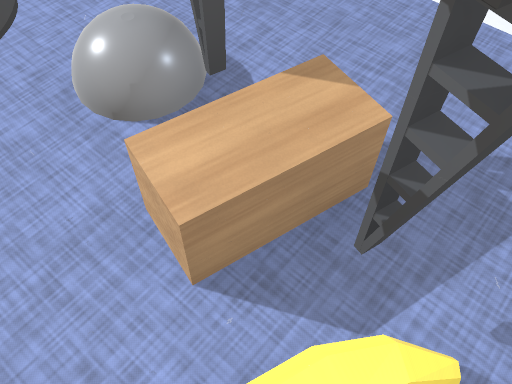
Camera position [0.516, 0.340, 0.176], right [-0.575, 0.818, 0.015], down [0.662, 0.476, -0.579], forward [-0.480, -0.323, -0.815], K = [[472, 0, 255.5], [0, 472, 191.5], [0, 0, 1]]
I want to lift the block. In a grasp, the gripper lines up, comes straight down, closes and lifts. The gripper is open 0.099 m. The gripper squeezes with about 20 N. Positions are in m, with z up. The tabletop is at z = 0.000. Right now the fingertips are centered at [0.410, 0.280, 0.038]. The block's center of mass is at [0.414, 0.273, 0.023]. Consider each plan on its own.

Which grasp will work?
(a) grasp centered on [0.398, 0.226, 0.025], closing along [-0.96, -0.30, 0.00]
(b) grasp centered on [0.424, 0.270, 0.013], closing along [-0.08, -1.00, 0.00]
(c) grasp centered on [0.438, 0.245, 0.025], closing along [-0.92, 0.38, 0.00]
(b)

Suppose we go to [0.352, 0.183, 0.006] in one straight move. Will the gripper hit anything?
Yes

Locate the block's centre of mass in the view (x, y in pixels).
[260, 165]

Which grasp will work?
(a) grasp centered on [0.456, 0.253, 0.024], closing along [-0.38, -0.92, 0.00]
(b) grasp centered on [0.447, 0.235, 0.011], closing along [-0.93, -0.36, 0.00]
(a)

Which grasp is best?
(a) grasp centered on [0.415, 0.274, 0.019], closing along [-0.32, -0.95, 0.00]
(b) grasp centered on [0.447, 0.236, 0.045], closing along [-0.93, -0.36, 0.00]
(a)
